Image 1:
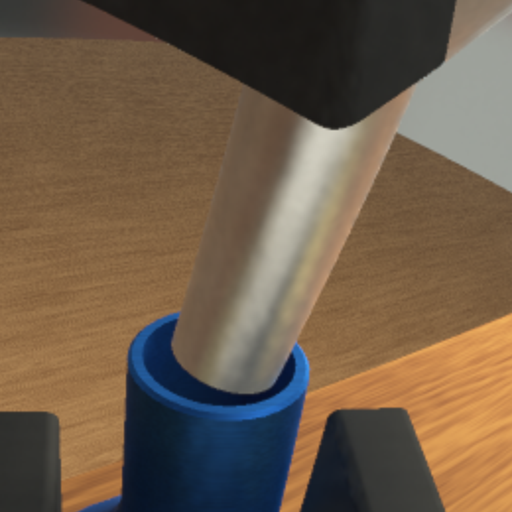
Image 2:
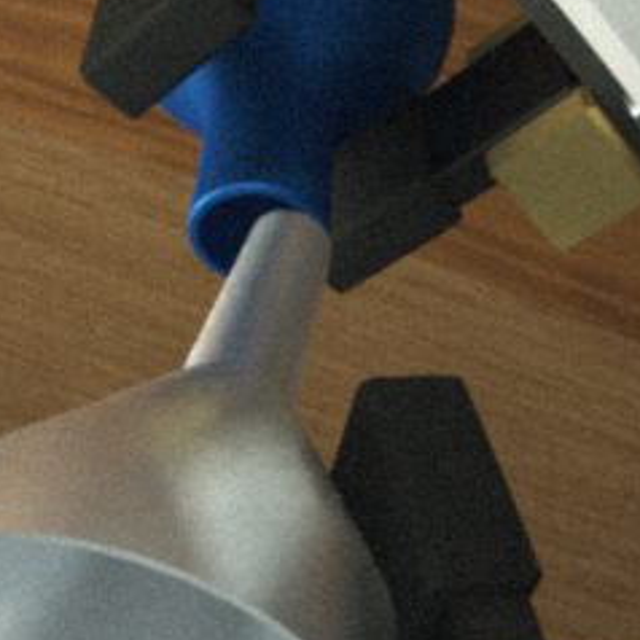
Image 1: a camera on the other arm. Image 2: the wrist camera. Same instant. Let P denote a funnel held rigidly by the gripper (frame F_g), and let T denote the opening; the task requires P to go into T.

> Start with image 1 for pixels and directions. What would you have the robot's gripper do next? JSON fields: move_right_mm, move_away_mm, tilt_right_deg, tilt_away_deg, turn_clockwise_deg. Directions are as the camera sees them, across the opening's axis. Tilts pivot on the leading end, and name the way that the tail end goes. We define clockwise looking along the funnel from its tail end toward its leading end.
{"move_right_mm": -0.5, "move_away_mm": 5.0, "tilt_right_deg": -12, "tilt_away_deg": -2, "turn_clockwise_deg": 0}
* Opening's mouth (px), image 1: [219, 356]
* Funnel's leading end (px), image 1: [225, 356]
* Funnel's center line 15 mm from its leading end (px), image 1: [288, 193]
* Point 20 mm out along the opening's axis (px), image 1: [241, 143]
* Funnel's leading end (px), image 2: [290, 245]
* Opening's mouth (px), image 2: [257, 238]
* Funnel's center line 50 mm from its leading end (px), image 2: [151, 613]
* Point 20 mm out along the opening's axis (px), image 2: [237, 377]
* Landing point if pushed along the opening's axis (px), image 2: [293, 221]
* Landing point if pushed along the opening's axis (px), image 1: [220, 392]

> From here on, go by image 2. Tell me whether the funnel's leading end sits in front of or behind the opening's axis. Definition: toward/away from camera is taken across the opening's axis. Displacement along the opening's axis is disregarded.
In front

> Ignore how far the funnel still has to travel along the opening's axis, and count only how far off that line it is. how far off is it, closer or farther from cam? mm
closer, 3 mm
